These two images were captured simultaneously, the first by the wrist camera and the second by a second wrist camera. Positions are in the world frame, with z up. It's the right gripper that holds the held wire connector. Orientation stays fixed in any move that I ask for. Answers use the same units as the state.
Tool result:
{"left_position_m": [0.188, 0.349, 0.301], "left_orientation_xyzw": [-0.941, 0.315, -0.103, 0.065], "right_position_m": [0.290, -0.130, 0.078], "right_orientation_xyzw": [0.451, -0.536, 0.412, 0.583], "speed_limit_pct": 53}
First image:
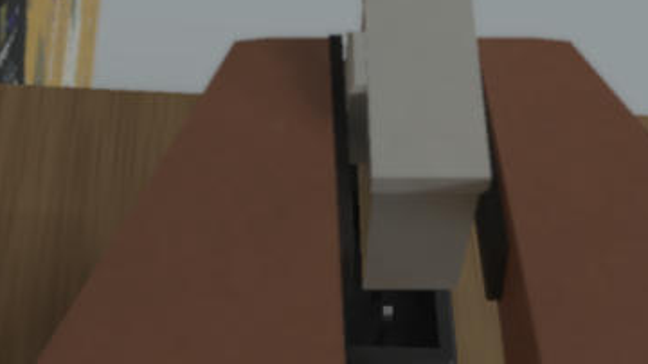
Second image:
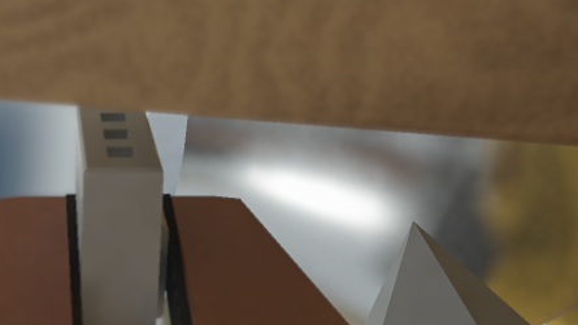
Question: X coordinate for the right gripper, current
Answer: 0.290 m

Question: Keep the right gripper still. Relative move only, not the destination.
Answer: [0.000, 0.000, 0.000]
